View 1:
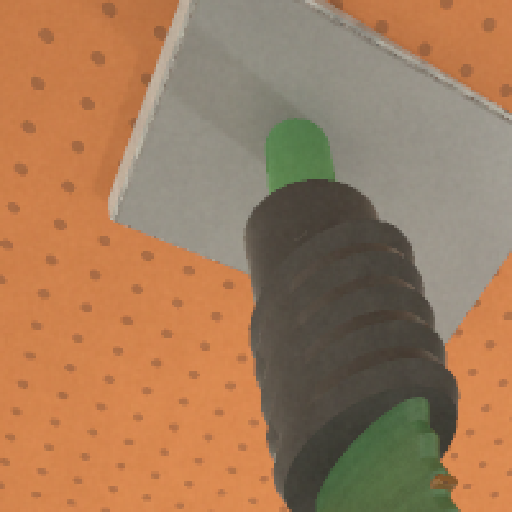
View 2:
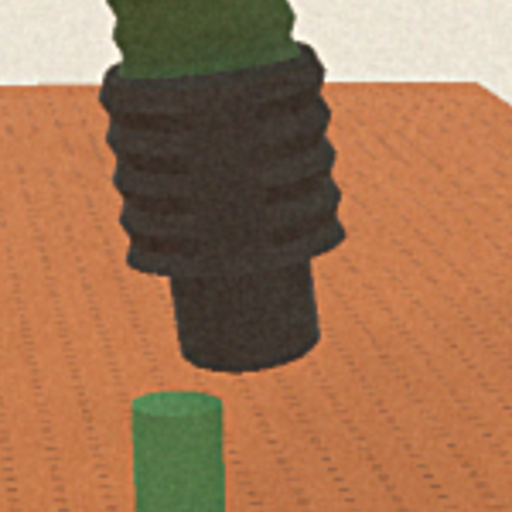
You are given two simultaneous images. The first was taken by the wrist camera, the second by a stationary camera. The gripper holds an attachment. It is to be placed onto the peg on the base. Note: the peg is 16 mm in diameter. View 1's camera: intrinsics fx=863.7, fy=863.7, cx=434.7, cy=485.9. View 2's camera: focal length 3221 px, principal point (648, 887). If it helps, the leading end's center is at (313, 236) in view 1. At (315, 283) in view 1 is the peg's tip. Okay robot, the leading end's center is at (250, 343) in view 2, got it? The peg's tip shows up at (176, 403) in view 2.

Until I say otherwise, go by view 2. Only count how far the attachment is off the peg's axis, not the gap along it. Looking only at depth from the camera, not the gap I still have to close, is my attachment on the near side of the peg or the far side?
It's on the far side.
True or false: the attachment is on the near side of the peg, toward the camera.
False
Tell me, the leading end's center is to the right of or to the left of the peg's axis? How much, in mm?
right, 13.3 mm
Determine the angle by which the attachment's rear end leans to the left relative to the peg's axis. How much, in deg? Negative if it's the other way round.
6
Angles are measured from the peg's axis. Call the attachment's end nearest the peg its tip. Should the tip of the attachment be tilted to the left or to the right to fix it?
The tip should be tilted to the left.
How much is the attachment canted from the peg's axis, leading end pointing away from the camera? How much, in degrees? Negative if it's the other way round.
9
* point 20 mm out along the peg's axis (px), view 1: (323, 342)
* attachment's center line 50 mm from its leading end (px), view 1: (367, 454)
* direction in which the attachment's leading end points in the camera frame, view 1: [-0.24, -0.82, 0.52]
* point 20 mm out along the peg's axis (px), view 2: (172, 290)
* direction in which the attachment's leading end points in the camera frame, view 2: [0.07, 0.82, 0.56]
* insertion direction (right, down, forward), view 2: [-0.03, 0.91, 0.41]
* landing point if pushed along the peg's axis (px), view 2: (251, 390)
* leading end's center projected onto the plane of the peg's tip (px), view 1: (309, 213)
